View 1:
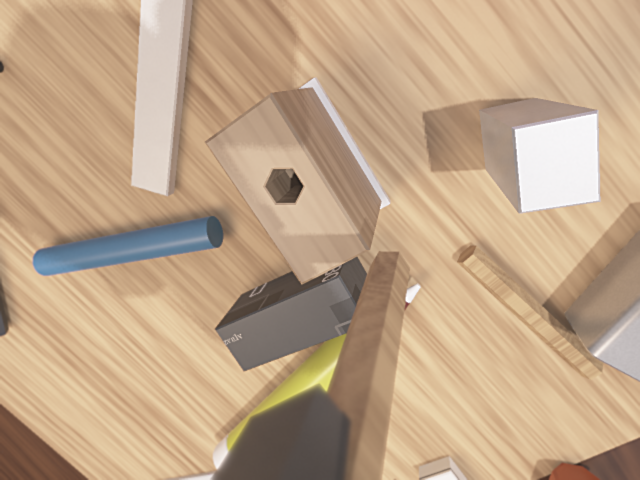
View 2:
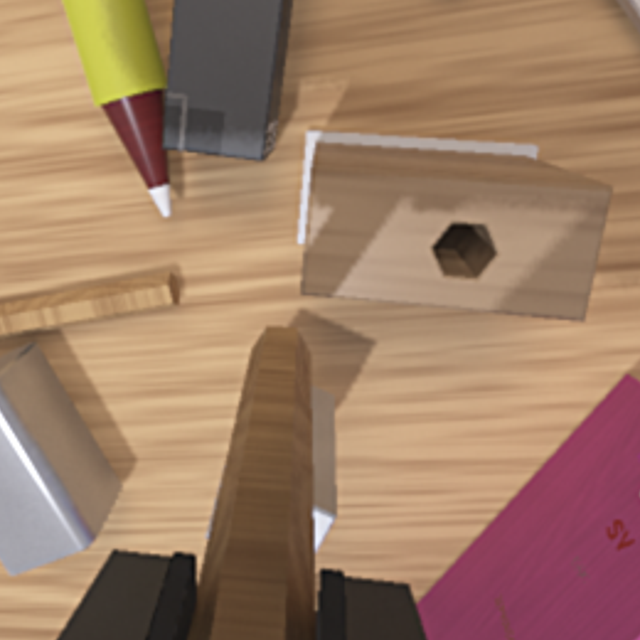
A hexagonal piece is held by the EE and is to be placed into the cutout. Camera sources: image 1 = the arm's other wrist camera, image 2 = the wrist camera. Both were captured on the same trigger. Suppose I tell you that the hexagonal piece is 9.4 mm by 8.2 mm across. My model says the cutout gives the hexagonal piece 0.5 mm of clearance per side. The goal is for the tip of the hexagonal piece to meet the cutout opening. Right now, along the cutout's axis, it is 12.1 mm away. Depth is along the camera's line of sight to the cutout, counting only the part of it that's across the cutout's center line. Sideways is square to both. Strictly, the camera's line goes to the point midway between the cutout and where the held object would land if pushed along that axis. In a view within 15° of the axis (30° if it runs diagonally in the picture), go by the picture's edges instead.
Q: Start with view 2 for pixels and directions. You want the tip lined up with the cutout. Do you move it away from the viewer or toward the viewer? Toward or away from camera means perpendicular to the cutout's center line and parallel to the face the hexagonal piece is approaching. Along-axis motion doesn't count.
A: toward
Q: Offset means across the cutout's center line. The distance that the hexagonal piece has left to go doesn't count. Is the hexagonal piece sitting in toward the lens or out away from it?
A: out
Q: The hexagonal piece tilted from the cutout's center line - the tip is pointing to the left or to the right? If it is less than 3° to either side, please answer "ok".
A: ok
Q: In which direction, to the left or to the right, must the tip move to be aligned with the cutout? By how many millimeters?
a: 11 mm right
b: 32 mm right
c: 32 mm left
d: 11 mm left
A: b
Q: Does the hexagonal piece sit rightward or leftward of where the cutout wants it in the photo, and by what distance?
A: Leftward, 32 mm
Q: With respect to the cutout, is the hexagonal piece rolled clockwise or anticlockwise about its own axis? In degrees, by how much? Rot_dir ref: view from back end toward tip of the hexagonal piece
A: anticlockwise, 2°
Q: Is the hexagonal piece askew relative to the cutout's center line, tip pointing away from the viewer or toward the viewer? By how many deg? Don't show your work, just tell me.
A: away, 2°
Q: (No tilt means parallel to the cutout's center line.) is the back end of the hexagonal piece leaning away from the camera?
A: no
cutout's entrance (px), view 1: (283, 186)
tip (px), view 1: (389, 267)
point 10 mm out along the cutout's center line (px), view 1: (272, 196)
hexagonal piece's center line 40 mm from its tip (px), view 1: (363, 377)
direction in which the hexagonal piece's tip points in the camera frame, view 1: [0.25, -0.35, 0.90]
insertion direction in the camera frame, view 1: [0.20, -0.36, 0.91]
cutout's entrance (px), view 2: (465, 251)
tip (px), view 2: (280, 351)
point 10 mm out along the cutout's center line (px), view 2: (478, 267)
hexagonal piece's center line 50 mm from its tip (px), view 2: (259, 562)
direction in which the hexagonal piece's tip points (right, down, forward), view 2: [0.12, -0.22, 0.97]
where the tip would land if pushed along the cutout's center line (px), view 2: (285, 324)
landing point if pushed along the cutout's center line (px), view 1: (392, 248)
